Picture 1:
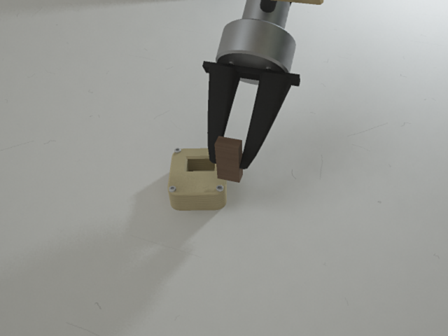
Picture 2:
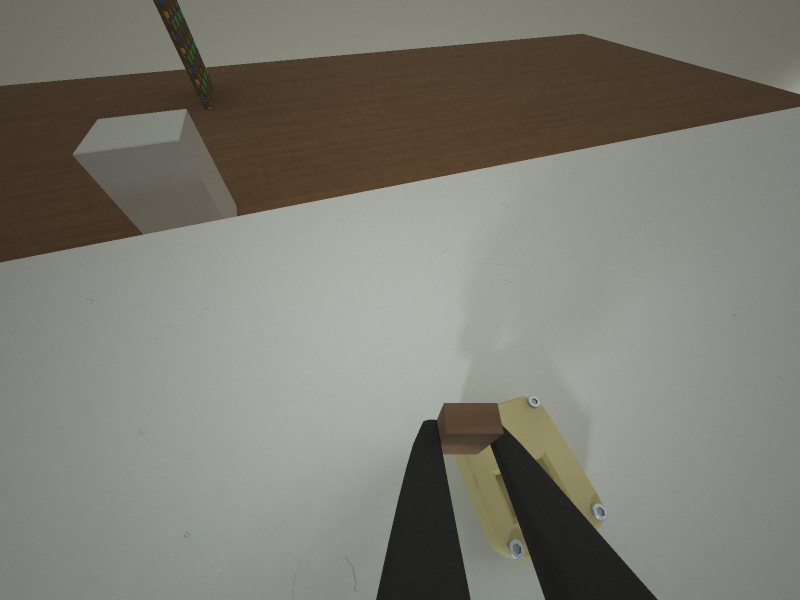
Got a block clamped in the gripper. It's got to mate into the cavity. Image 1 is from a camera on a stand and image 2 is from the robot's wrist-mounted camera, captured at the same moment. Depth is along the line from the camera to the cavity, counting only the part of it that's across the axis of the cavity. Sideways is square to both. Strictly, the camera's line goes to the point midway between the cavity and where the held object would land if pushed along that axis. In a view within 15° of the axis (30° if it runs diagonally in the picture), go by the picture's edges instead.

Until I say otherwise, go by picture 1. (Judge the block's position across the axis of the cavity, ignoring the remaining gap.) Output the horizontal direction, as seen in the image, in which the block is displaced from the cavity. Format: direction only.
right
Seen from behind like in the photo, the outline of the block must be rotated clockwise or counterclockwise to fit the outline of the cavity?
counterclockwise
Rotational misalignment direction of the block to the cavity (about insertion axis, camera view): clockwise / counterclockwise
clockwise
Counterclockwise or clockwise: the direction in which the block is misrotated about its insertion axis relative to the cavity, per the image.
clockwise
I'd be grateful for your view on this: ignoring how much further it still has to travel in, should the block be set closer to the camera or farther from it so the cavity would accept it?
farther
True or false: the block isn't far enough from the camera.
True
